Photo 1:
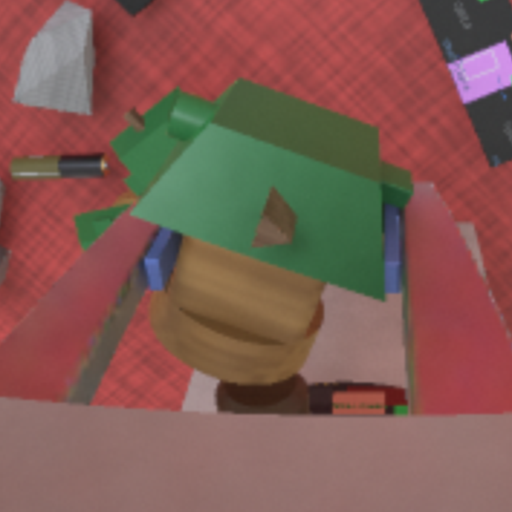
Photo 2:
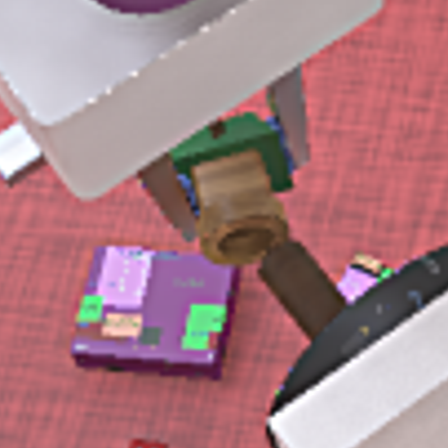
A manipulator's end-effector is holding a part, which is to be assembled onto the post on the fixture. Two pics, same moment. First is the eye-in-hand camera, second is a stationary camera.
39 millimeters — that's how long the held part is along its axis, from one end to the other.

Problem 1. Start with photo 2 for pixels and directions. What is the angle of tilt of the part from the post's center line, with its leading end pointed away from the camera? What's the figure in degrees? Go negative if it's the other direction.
-5

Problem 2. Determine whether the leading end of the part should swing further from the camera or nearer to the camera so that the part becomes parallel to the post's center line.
Further

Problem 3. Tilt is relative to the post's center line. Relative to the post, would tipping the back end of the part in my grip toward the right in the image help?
No

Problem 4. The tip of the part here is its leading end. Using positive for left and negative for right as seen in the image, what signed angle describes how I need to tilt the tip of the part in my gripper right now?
-21°

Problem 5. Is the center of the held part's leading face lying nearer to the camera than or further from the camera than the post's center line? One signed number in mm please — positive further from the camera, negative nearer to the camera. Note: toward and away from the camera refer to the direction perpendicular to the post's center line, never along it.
1
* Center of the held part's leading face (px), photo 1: [229, 328]
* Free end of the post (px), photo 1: [260, 383]
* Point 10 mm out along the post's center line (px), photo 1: [255, 338]
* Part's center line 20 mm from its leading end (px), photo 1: [263, 232]
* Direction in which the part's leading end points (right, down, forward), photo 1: [-0.37, 0.86, 0.36]
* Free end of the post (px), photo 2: [277, 255]
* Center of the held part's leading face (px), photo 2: [246, 241]
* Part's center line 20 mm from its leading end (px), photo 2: [233, 189]
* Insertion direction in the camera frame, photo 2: [0.61, 0.67, -0.43]
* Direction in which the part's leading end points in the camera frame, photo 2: [0.28, 0.80, -0.53]
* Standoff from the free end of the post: 11 mm
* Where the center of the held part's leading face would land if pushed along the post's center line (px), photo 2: [265, 266]
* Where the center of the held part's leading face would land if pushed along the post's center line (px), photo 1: [236, 376]

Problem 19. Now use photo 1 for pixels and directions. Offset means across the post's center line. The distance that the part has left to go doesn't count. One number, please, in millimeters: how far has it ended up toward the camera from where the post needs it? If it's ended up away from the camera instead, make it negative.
-3 mm

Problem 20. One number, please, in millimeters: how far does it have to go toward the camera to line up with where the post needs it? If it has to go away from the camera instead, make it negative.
+3 mm
